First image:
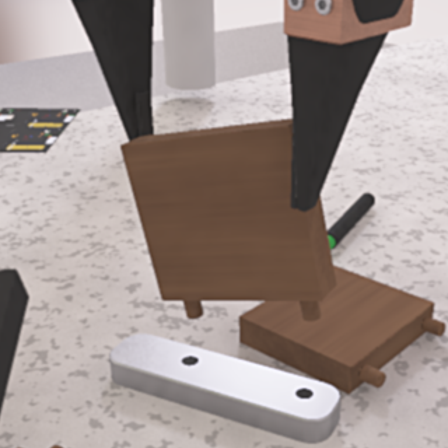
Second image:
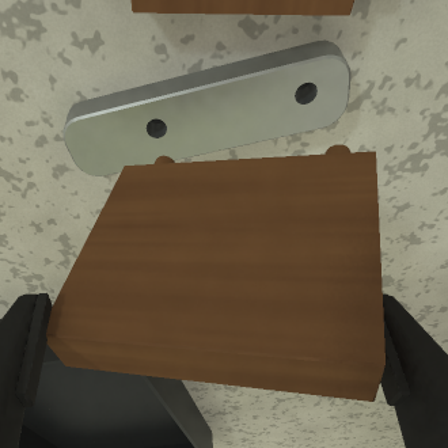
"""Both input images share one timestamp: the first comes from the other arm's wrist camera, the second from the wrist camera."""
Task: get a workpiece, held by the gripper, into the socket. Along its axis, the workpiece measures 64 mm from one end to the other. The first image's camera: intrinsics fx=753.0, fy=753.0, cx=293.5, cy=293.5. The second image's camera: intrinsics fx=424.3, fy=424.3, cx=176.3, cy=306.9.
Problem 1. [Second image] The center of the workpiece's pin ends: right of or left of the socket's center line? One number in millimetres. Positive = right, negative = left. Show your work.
Leading end at [246, 159], socket at [228, 111]
Gap along the axis ≈ 25.7 mm
Pushed straight in, it lands at [237, 109]
Its miss has a component of 8.7 px right
Scale that way ≈ 3.34 px/mm
Offset = 8.7 / 3.34 = 2.6 mm
=> 2.6
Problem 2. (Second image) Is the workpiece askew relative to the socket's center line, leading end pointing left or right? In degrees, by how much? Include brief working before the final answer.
Leading end at [246, 159]
50 mm back along its center line: [210, 305]
If it were straight, that would be at [273, 308]
The difference has a component of 61.2 px left
At about 5.01 px/mm, that's 61.2 / 5.01 = 12.2 mm
Its tail end leans asin(12.2 / 50) = 14° that way, so its leading end points right
=> Right, 14°
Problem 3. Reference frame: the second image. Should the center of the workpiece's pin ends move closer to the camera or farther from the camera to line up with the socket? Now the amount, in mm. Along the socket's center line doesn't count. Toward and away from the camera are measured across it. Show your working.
The second image: leading end at [246, 159], socket at [228, 111]
The first image: leading end at [251, 317], socket at [245, 376]
Let g be the gap along the axis, d the offset away from the second image's camera, and s the offset to the right in the second image
s ≈ 2.6 mm
In the second image it looks 12.5 mm out along the axis: 0.49 g + 0.87 d - 0.02 s = 12.5
In the first image it looks 20.2 mm out along the axis: 0.81 g - 0.52 d - 0.26 s = 20.2
Solving: g = 25.7 mm, d = -0.1 mm
=> Farther, 0.1 mm
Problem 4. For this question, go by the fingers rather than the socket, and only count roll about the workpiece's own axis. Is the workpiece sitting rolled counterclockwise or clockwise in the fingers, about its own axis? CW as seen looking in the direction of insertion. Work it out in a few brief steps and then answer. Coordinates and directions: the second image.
Across its leading end, its midline runs from [156, 164] to [350, 153]
Square in the fingers, that would run from [153, 144] to [345, 175]
So it's rolled about 14° counterclockwise
=> Counterclockwise
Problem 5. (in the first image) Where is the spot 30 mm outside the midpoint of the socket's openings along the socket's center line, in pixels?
[244, 304]
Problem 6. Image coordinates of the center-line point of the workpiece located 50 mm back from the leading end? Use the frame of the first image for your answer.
[219, 175]
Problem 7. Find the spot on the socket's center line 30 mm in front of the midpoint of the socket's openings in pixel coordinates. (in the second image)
[238, 171]
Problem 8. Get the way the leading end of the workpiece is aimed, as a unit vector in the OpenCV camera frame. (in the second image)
[0.24, -0.79, 0.57]
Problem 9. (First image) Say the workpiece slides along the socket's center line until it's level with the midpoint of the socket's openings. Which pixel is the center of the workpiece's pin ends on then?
[252, 378]
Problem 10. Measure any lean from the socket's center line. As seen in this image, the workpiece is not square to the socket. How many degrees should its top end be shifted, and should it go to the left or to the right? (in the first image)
12 degrees, to the right
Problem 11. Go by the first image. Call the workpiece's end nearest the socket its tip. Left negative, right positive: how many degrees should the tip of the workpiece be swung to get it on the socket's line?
-12°
